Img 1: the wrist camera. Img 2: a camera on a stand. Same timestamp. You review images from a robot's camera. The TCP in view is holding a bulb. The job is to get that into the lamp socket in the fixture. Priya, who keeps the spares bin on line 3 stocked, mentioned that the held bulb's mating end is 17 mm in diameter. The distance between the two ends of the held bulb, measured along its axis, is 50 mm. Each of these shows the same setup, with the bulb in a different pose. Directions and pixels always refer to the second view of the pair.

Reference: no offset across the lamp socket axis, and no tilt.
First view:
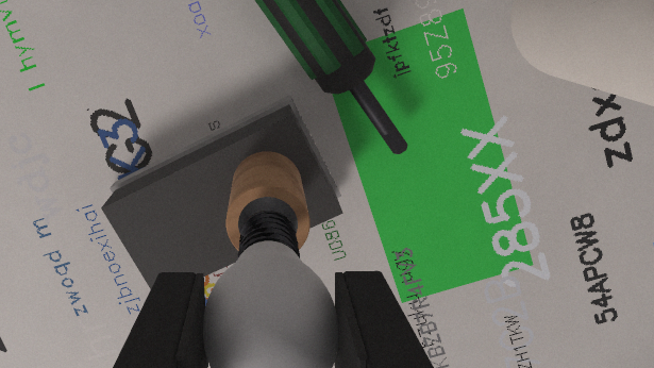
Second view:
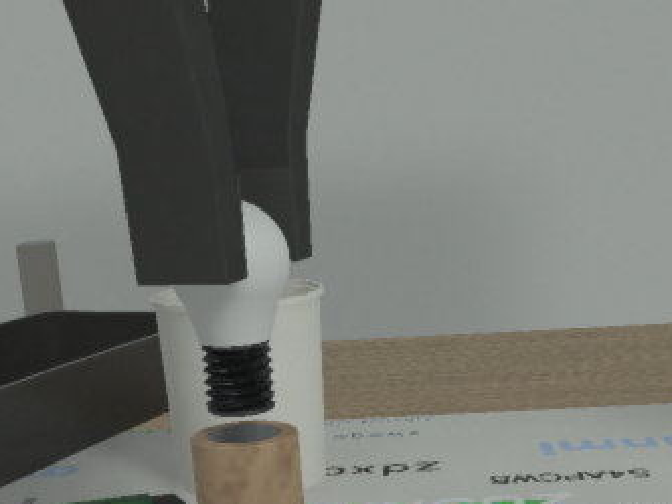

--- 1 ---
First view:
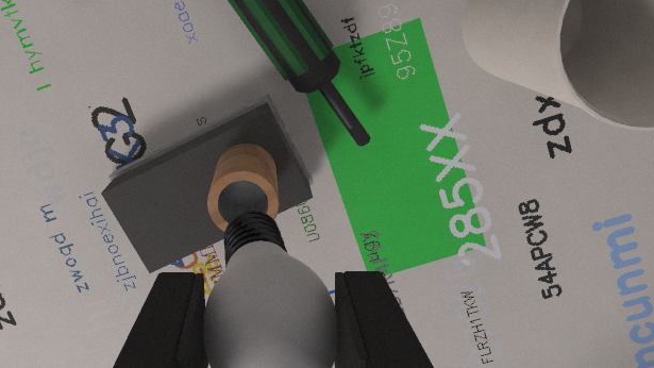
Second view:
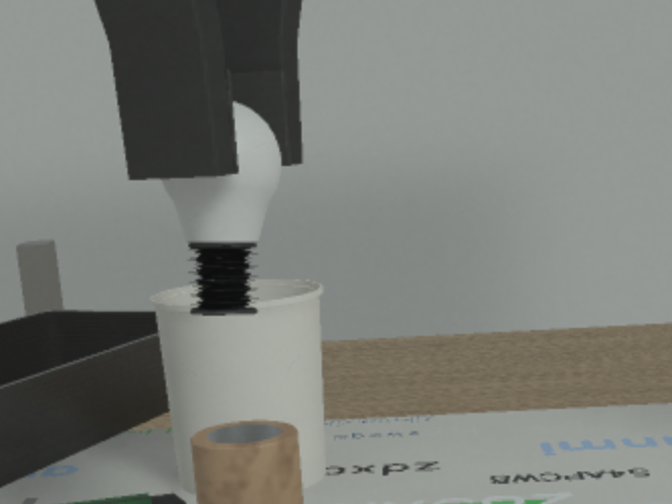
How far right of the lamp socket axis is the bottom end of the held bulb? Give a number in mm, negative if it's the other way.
-2.1
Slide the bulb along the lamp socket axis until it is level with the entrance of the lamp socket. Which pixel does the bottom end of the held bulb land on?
[235, 428]

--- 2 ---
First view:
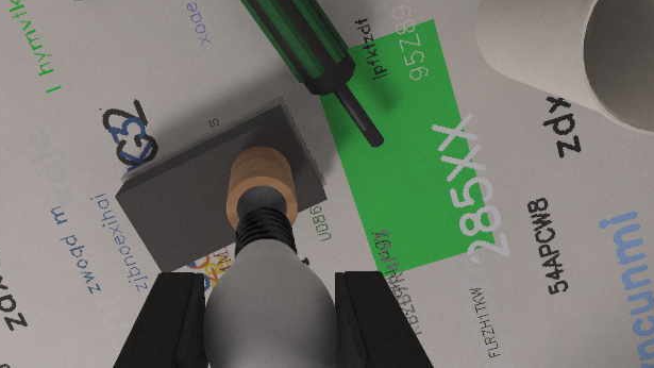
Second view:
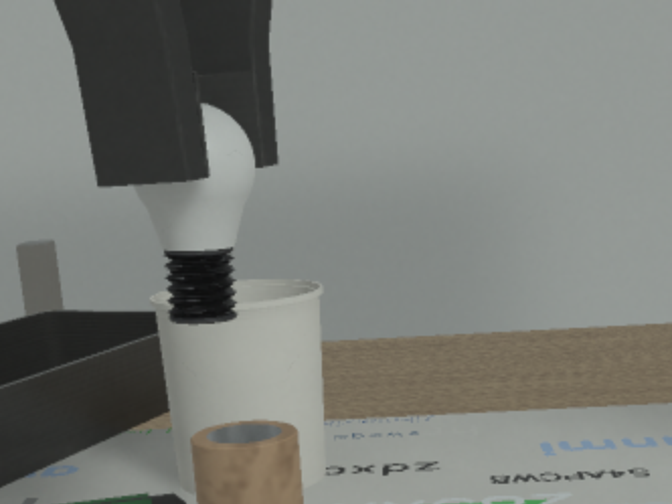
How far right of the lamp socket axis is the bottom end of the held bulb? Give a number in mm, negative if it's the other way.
-7.2
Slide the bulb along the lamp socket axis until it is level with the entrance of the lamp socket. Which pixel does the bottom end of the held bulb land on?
[214, 431]

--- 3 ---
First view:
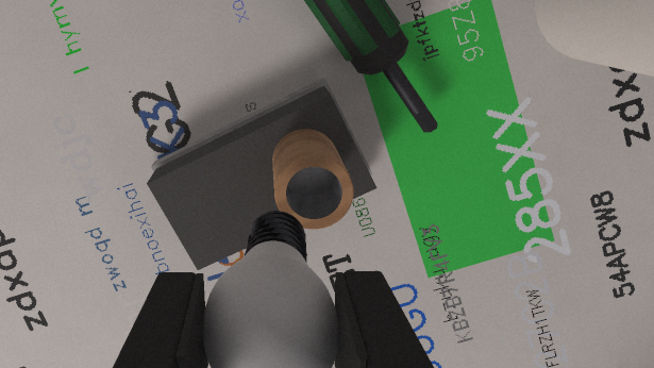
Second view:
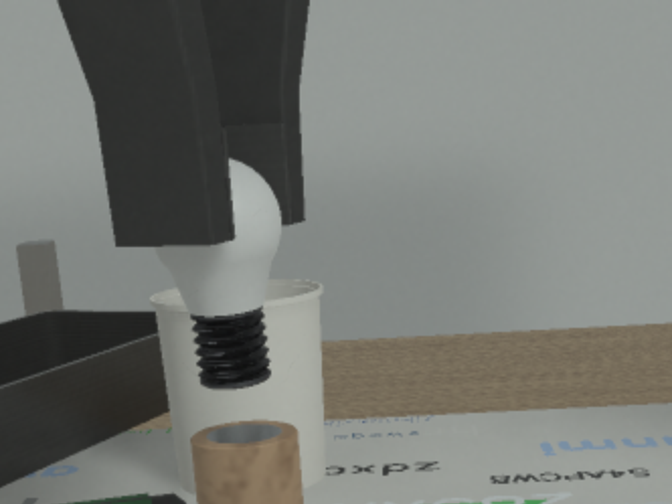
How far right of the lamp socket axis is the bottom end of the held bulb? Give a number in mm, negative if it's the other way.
-0.8
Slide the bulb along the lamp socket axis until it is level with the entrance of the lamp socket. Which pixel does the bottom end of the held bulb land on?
[242, 448]

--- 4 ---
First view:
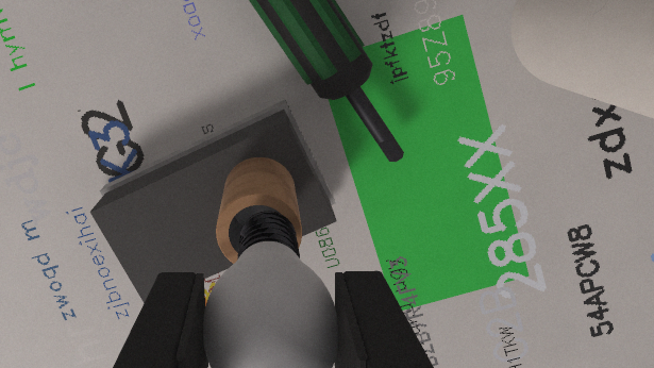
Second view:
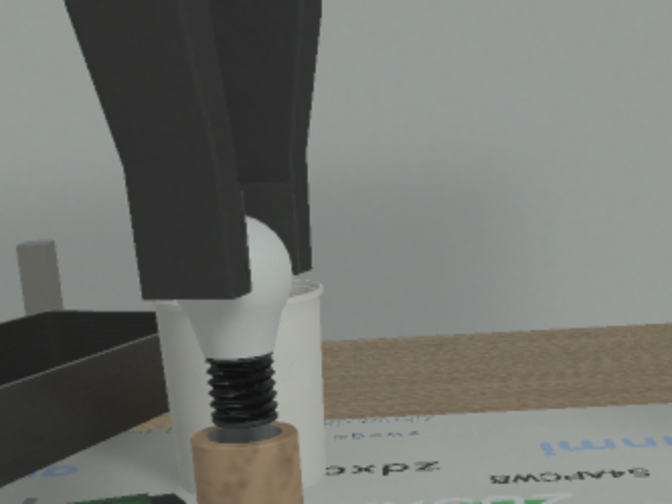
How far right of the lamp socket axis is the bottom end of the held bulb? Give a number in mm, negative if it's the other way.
0.6
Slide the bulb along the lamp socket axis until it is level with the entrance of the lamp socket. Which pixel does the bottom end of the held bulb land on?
[246, 430]
